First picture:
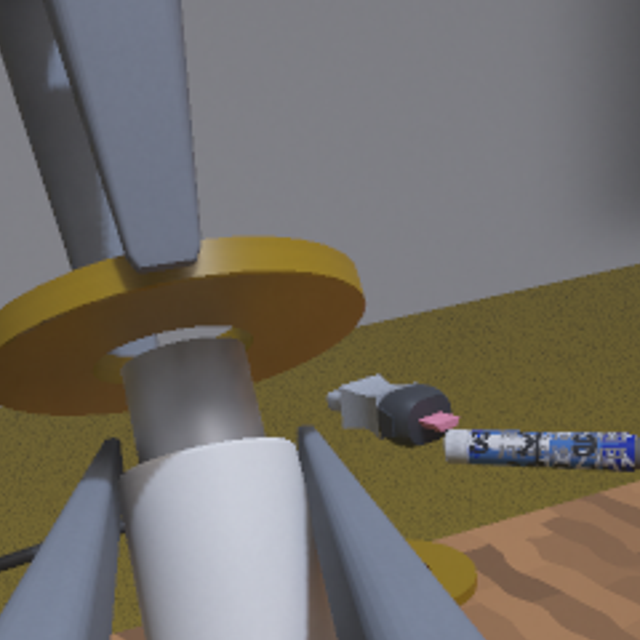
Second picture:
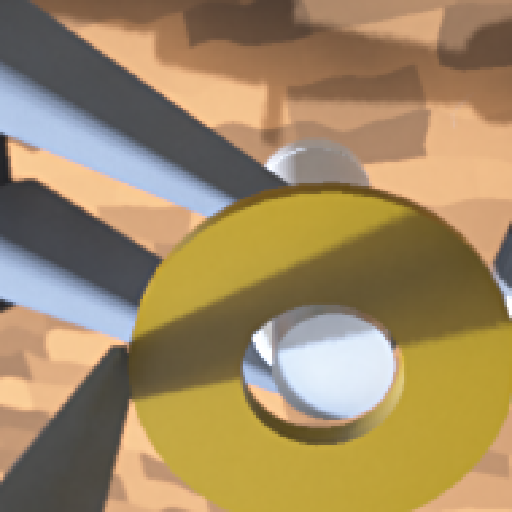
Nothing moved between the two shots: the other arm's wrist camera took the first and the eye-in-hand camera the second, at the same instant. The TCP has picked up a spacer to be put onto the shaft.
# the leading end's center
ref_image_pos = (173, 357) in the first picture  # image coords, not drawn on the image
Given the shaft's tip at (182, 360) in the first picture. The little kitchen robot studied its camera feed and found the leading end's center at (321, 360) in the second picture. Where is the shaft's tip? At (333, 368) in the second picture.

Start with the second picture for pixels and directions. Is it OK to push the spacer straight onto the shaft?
Yes. It's lined up and straight, so guide it straight on.
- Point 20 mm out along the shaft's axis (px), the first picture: (155, 233)
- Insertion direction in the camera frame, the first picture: [0.19, 0.95, -0.25]
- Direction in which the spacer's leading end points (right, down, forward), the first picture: [0.19, 0.95, -0.25]
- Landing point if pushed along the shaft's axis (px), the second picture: (321, 360)
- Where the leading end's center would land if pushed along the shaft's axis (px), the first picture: (173, 358)

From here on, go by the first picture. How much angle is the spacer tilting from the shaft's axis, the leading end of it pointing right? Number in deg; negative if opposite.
0.0
